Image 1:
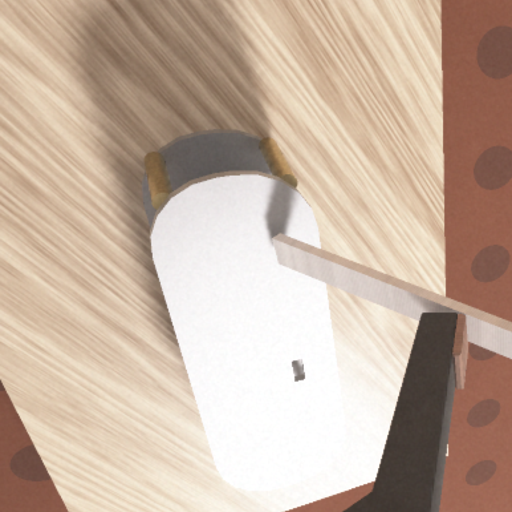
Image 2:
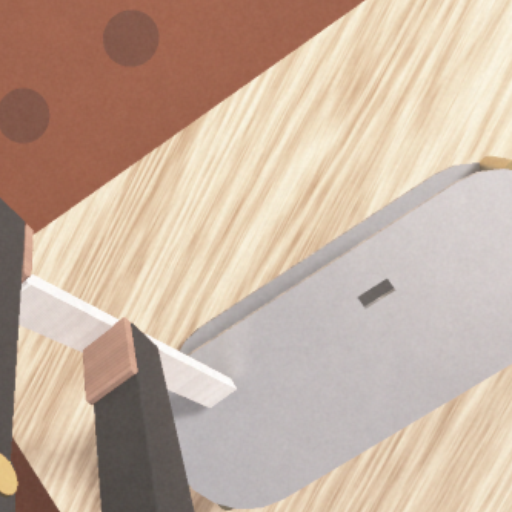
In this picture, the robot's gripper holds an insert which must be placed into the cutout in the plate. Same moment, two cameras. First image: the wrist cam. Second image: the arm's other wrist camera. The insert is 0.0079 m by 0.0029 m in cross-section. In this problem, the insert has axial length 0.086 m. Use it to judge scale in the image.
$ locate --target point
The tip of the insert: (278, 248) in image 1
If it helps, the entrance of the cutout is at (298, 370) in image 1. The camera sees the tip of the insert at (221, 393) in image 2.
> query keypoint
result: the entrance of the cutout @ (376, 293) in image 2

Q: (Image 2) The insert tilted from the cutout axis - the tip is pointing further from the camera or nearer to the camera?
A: Further

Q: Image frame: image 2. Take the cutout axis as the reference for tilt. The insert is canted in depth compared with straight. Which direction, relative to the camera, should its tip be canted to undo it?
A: Toward the camera

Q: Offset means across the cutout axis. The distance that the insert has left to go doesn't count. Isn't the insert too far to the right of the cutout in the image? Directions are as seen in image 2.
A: No

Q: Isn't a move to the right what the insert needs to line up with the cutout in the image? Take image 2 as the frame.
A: Yes

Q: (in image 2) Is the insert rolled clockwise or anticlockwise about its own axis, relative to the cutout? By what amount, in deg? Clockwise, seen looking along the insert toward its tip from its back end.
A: 3.4° anticlockwise

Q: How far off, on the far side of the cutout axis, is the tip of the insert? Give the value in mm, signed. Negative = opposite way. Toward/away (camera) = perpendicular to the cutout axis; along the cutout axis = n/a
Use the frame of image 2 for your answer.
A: 24.4
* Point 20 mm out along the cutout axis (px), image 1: (315, 413)
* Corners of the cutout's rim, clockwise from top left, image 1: (291, 361), (302, 358), (306, 379), (294, 382)
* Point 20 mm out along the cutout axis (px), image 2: (385, 314)
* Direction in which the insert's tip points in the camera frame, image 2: [0.49, 0.44, 0.75]
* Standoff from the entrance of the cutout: 2.3 mm
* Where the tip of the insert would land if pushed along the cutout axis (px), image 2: (221, 390)
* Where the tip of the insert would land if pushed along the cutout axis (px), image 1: (276, 244)

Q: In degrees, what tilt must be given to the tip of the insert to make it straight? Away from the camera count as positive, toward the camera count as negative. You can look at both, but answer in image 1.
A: +5.7°

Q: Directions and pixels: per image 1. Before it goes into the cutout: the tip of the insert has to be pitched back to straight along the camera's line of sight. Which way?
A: Away from the lens
